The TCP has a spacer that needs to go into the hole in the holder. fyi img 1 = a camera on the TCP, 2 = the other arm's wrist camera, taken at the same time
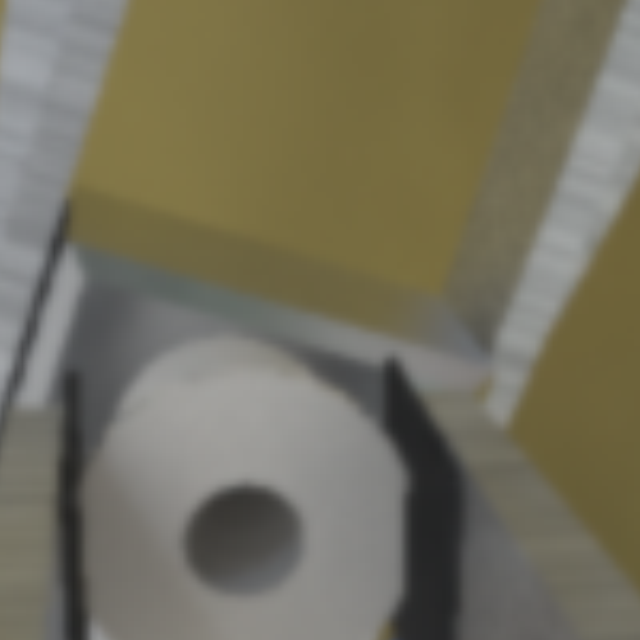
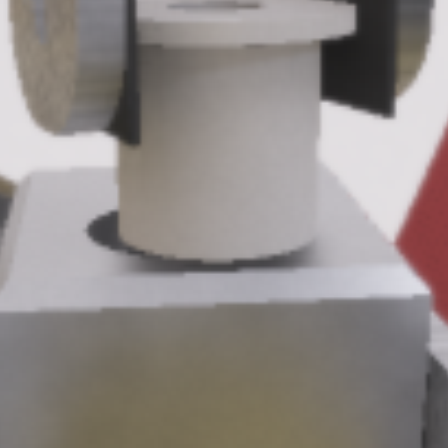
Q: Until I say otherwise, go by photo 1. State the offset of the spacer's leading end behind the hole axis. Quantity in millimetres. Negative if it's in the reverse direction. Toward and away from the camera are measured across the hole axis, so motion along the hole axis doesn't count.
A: -5
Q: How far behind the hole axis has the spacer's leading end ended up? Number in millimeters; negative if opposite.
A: -5
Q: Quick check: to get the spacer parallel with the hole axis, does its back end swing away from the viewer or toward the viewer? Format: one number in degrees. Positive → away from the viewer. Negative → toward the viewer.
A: 0
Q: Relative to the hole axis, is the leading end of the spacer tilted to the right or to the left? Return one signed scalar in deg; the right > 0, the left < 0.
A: 0
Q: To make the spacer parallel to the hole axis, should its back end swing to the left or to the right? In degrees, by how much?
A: 0°
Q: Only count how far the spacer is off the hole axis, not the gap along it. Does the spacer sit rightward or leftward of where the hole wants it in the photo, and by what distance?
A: Leftward, 1 mm
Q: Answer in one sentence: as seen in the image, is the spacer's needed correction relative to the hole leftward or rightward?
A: Its needed correction is rightward.
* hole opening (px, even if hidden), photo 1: (244, 486)
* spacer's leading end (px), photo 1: (224, 443)
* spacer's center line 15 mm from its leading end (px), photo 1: (237, 508)
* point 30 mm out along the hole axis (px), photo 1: (278, 638)
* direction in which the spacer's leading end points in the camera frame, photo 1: [-0.02, -0.23, 0.97]
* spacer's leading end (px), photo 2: (218, 228)
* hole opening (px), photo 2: (183, 227)
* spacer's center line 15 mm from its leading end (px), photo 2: (217, 75)
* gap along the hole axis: 1 mm
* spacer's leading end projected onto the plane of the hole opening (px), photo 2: (218, 236)
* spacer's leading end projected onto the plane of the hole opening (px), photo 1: (223, 440)
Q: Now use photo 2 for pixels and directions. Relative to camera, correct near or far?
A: Far
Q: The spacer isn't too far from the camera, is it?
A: No, it isn't.
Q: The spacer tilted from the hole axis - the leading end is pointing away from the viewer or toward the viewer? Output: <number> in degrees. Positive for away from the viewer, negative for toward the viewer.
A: 0
